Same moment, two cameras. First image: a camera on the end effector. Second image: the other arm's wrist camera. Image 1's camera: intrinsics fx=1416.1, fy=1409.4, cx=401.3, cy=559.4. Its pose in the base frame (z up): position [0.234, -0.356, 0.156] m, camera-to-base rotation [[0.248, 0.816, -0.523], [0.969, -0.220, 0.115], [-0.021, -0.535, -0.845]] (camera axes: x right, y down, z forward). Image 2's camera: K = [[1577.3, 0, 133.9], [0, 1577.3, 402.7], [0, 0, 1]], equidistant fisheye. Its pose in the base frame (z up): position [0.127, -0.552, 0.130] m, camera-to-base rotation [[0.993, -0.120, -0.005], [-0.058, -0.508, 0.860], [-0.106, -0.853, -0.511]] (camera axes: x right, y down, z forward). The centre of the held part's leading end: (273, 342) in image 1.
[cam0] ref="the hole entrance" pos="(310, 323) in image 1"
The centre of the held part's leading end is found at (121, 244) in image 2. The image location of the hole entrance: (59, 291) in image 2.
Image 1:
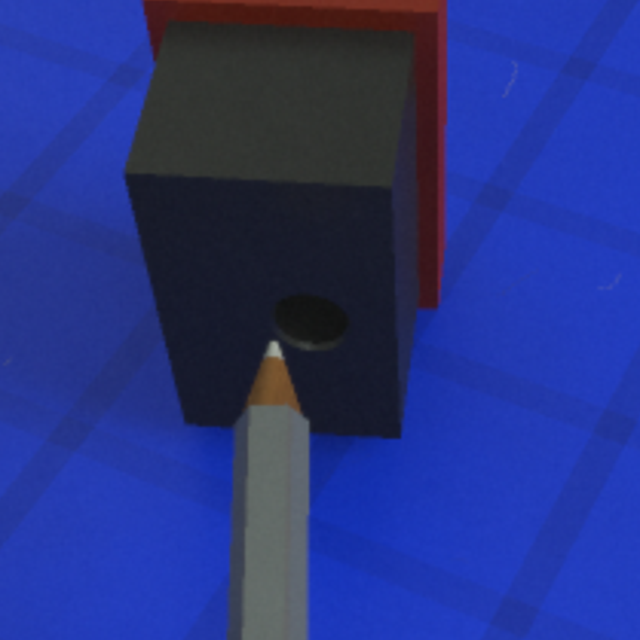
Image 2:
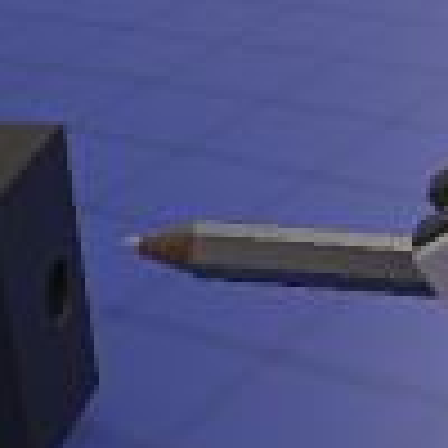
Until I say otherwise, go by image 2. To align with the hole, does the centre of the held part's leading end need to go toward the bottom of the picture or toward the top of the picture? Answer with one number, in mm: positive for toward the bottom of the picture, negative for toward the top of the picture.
7.1
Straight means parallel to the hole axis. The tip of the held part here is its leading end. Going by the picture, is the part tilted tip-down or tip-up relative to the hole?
tip-up
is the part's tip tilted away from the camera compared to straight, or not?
no
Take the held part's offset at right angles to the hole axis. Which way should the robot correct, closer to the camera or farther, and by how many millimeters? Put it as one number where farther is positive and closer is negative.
+5.9 mm
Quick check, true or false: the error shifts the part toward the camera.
True
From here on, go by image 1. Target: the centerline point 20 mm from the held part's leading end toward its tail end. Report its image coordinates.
(270, 497)
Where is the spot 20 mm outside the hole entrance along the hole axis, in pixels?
(286, 453)
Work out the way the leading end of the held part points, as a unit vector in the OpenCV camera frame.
[-0.02, -0.89, 0.45]
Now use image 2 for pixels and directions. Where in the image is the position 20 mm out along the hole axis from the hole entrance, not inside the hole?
(189, 296)
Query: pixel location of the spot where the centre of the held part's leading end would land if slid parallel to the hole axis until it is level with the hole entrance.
(47, 242)
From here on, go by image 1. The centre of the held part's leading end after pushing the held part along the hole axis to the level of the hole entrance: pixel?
(287, 270)
